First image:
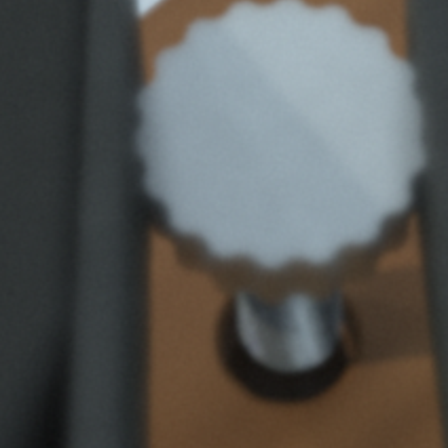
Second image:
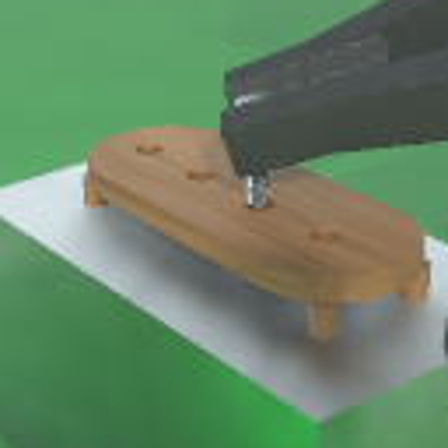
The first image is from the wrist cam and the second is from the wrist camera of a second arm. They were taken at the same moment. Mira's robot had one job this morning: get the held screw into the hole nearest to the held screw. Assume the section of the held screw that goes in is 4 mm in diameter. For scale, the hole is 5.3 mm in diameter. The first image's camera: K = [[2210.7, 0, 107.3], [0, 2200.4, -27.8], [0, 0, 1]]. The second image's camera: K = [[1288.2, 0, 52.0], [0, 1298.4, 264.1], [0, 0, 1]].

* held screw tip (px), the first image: (290, 325)
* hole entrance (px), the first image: (287, 337)
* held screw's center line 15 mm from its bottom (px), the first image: (282, 177)
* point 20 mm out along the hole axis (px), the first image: (289, 115)
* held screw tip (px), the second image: (257, 202)
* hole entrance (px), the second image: (259, 203)
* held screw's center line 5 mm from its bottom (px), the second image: (258, 176)
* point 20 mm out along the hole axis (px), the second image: (261, 98)
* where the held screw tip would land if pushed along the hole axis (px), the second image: (257, 203)
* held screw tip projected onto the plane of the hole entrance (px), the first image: (290, 327)
